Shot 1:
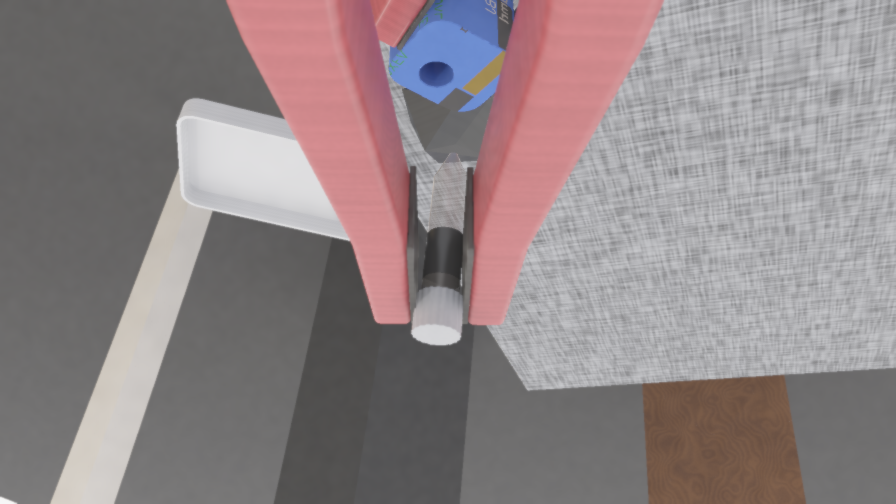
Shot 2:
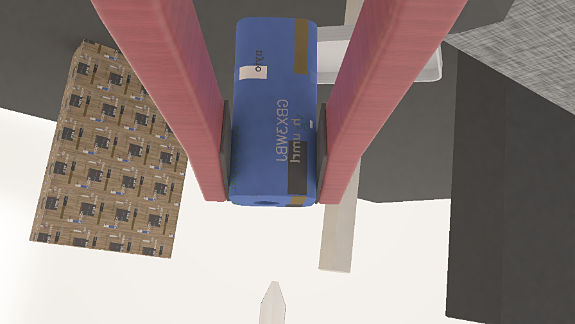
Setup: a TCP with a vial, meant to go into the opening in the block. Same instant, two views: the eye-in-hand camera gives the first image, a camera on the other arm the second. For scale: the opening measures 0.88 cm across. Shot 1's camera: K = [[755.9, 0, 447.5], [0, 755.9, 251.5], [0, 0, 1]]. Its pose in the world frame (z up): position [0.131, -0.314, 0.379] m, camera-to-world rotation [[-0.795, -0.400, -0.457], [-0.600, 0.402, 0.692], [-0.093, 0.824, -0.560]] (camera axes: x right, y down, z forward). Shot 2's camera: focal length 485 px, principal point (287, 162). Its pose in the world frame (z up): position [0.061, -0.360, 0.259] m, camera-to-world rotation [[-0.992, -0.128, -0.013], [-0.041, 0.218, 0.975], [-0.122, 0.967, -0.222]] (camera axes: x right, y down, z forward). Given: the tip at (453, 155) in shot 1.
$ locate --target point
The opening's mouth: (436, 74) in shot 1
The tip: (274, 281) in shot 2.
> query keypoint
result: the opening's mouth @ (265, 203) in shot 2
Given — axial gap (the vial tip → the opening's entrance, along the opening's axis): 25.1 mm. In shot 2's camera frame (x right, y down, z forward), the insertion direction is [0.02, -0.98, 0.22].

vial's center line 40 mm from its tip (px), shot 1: (438, 308)
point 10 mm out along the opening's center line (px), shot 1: (435, 105)
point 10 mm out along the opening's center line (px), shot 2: (265, 233)
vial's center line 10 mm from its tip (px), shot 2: (272, 314)
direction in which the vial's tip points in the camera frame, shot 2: [0.08, -0.98, 0.18]
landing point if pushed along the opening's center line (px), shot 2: (276, 202)
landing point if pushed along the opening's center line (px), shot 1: (454, 75)
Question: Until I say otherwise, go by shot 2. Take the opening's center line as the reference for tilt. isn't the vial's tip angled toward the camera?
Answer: yes
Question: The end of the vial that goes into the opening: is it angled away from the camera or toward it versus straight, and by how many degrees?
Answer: Toward the camera, 2.6°
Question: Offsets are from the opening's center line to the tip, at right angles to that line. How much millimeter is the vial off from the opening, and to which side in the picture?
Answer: 3.6 mm to the right
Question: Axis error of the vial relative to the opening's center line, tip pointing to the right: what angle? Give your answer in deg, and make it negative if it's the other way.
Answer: 3.2
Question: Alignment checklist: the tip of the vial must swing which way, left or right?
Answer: left
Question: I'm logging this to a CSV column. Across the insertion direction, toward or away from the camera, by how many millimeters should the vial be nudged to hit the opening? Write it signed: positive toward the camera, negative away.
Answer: -2.6
